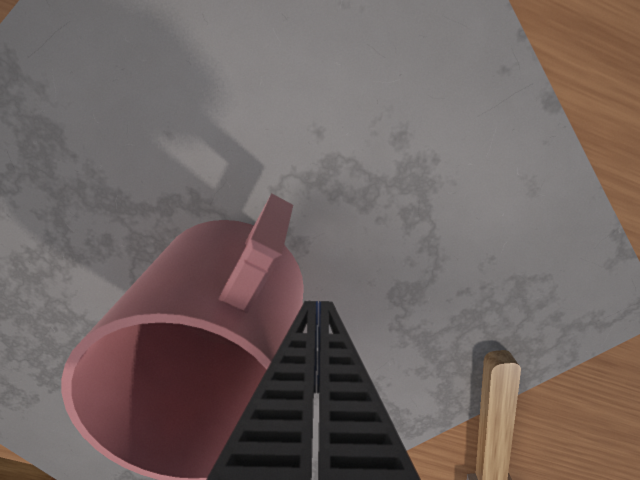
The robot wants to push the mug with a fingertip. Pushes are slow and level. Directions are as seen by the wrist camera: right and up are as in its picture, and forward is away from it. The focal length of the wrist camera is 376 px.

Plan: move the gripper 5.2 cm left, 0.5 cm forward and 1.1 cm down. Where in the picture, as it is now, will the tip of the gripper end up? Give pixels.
(186, 332)

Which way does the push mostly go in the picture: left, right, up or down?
left

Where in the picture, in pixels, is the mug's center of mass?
(219, 317)

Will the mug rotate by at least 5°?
Yes

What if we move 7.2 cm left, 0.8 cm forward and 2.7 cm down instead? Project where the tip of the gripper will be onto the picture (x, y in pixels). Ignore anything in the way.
(139, 370)

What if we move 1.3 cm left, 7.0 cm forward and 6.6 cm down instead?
(295, 401)

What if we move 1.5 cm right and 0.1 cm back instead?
(359, 306)

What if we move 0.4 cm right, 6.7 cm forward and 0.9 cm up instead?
(325, 268)

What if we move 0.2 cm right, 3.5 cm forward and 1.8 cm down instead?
(322, 331)

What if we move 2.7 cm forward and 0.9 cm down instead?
(318, 314)

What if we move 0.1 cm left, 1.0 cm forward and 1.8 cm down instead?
(315, 347)

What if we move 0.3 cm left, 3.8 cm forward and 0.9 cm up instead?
(313, 272)
